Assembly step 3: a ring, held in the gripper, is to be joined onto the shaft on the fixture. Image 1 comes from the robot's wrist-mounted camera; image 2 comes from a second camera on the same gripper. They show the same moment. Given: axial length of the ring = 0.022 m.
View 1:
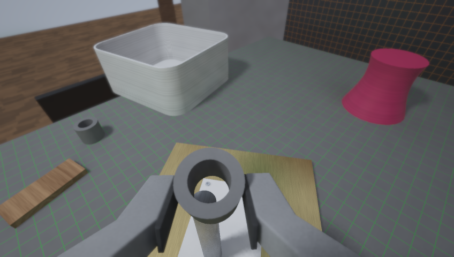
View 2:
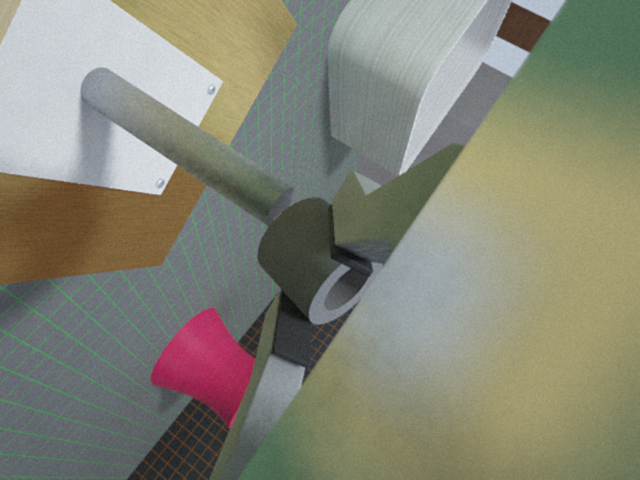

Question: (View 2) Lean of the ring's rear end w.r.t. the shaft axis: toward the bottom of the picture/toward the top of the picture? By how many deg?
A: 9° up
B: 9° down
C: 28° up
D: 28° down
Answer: B
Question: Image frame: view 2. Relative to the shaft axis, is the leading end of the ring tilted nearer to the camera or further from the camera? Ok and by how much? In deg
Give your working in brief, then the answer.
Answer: If it were straight, the ring would be seen about 76° from end-on
It's seen about 59° from end-on
Its rear end leans 76 - 59 = 17° nearer to the camera, so its leading end points further from the camera
Answer: Further, 17°
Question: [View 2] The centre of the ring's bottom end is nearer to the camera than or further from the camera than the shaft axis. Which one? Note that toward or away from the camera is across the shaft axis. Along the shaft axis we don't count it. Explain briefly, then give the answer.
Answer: View 2: leading end at (295, 235), shaft at (280, 207)
View 1: leading end at (211, 193), shaft at (203, 202)
Let g be the gap along the axis, d the offset away from view 2's camera, and s the offset downward in view 2
s ≈ 4.2 mm
In view 2 it looks 7.4 mm out along the axis: 0.95 g + 0.31 d - 0.01 s = 7.4
In view 1 it looks 4.4 mm across the axis (right is positive): 0.57 d + 0.82 s = 4.4
Solving: g = 7.3 mm, d = 1.7 mm
Answer: Further
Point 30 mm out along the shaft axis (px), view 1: (195, 160)
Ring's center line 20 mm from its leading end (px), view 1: (209, 181)
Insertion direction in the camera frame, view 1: [0.02, 0.75, 0.66]
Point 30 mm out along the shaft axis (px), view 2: (373, 268)
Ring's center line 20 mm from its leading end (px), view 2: (343, 282)
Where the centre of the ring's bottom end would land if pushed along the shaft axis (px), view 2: (273, 220)
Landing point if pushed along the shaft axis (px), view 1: (212, 201)
